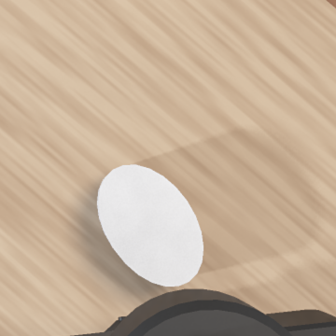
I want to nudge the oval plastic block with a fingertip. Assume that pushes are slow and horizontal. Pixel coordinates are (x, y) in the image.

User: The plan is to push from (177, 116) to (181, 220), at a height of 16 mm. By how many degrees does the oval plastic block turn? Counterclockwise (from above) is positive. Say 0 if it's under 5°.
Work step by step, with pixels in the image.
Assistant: In the image, it goes mostly down.
The center of mass is at (148, 224).
The push's line passes right of the center of mass.
Pushing down, right of the center of mass, turns it clockwise.
Answer: -23
